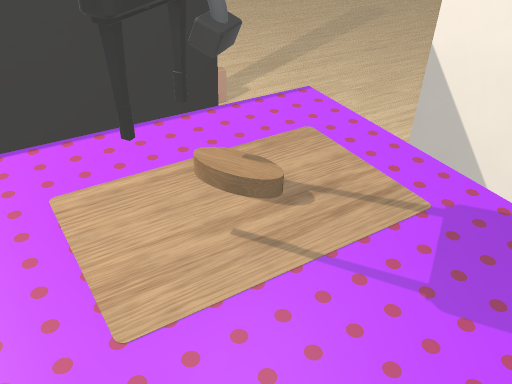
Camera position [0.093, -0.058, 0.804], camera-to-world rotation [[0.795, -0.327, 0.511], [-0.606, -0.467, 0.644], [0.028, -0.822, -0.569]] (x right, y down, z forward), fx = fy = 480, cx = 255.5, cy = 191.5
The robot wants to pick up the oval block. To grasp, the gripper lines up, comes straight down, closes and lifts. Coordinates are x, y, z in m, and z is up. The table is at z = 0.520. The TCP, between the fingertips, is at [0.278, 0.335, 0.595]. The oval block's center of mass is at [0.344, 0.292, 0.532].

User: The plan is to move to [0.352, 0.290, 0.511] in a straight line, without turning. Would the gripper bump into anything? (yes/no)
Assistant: yes
